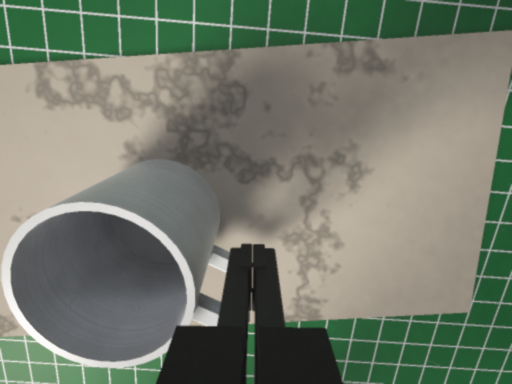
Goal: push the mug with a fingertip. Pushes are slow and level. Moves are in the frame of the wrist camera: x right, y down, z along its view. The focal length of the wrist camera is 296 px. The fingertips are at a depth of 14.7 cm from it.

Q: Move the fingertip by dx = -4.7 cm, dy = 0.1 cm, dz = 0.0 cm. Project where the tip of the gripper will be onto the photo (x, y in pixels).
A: (158, 267)

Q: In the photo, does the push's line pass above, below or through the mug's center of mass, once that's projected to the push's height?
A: Through it

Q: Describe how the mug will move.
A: It slides along with almost no turn.

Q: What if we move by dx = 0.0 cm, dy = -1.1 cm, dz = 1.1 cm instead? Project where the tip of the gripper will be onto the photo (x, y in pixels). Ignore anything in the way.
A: (252, 239)

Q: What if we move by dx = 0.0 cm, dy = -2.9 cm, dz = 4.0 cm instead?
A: (253, 204)

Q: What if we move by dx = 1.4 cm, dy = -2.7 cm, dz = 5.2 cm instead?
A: (273, 205)

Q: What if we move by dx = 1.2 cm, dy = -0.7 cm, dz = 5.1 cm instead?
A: (271, 234)

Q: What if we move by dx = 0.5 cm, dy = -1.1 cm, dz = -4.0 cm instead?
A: (265, 262)

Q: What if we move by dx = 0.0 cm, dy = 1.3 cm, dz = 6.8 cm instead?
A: (253, 259)

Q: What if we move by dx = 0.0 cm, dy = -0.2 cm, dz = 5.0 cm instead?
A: (253, 243)

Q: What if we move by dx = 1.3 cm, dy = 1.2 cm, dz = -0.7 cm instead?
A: (280, 292)
